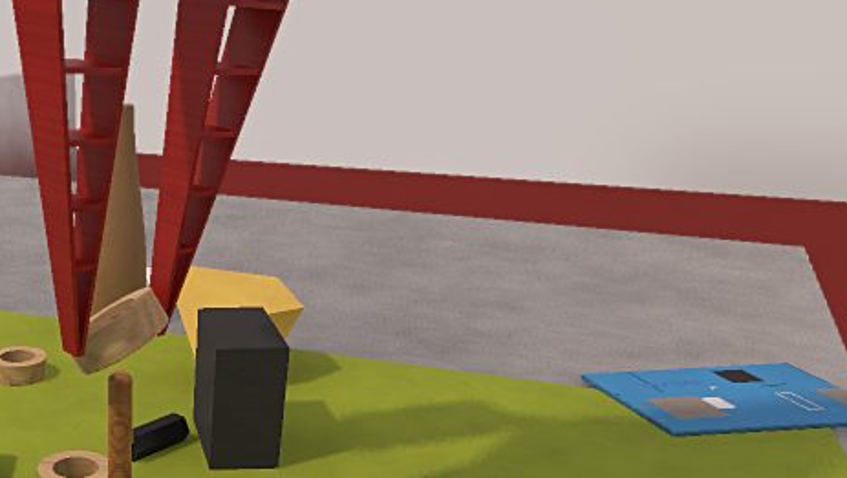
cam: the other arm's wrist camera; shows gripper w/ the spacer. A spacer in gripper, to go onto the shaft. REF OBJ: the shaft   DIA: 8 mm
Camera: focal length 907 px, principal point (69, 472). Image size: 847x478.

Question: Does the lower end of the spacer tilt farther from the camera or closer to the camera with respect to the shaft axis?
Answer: closer
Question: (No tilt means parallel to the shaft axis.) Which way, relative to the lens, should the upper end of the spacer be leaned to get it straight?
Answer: Toward the lens
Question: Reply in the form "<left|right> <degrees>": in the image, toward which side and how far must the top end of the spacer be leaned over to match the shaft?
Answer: right 32
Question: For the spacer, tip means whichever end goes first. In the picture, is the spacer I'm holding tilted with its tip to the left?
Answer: No
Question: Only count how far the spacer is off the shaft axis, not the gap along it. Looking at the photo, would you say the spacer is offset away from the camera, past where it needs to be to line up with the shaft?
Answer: No
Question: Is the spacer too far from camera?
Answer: No
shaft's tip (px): (120, 373)
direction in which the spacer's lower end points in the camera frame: [0.54, 0.80, 0.27]
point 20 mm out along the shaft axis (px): (120, 313)
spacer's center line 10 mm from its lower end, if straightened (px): (125, 314)
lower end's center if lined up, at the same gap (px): (120, 342)
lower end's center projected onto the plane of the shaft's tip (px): (125, 378)
